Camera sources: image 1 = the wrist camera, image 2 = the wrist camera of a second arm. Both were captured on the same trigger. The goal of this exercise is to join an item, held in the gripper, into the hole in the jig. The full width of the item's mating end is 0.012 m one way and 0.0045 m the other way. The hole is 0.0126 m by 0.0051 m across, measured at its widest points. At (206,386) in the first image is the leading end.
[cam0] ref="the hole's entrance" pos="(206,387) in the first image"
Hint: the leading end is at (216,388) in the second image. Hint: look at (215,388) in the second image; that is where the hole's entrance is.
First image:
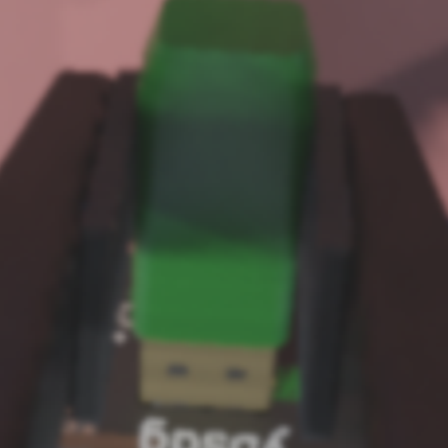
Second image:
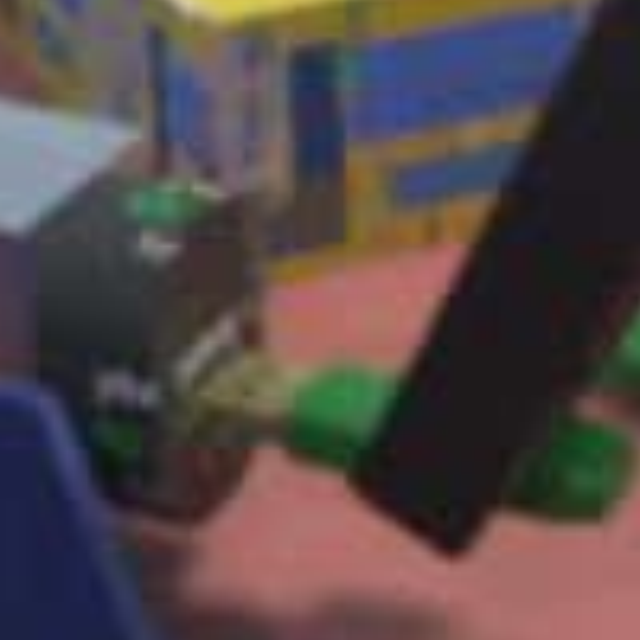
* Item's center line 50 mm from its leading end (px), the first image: (232,24)
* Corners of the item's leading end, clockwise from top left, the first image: (144,361), (270,370), (268,411), (140,402)
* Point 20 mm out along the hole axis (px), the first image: (216,259)
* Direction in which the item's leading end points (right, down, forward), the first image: [-0.07, 0.73, 0.68]
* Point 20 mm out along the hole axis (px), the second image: (368,424)
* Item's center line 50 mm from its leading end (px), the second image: (619,480)
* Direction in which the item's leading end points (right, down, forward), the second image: [-0.88, -0.17, 0.45]
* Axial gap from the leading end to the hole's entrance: 0.2 mm
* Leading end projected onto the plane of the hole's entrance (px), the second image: (215,388)
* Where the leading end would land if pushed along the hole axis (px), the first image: (206,387)
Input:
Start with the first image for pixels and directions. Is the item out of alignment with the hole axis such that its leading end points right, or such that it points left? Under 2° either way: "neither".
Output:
neither
